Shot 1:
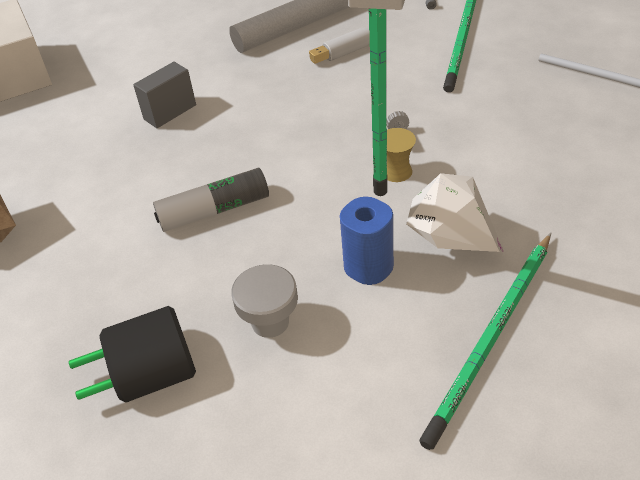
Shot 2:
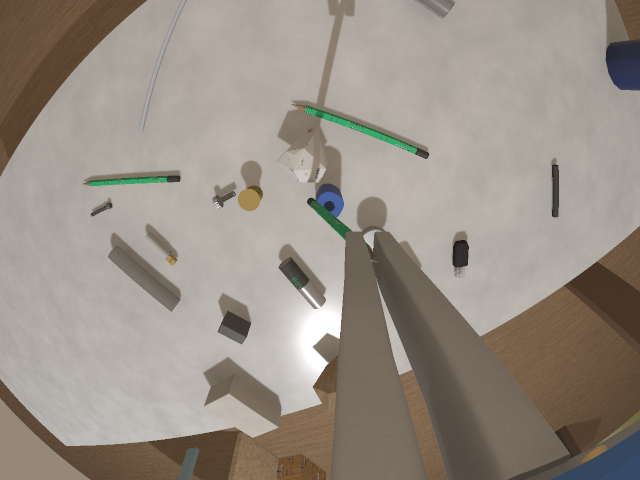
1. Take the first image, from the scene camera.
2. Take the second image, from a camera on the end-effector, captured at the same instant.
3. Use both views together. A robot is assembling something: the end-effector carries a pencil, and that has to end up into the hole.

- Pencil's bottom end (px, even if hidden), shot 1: (380, 191)
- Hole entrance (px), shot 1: (365, 213)
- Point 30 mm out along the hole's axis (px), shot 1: (363, 169)
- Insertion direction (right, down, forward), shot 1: [0.08, 0.69, 0.72]
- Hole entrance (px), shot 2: (329, 206)
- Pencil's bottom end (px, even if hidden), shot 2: (310, 201)
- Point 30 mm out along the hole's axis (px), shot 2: (330, 215)
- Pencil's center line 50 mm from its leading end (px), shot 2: (324, 213)
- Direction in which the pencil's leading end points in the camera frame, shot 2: [-0.23, -0.30, 0.92]
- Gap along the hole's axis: 0.8 mm
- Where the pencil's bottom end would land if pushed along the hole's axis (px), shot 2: (310, 201)
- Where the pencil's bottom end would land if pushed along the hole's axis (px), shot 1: (380, 192)
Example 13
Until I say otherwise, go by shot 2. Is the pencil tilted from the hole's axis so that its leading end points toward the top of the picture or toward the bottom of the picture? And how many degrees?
Down, 3°
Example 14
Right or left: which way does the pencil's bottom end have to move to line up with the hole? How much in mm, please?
Right, 16.6 mm
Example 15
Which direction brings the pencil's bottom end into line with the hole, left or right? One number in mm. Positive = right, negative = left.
16.6
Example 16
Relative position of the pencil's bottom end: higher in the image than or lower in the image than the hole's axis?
Higher
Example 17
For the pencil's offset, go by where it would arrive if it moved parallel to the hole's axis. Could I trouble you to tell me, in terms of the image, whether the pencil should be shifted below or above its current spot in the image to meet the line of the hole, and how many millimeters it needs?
Below, 4.8 mm
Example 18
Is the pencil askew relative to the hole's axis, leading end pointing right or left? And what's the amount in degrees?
Left, 14°
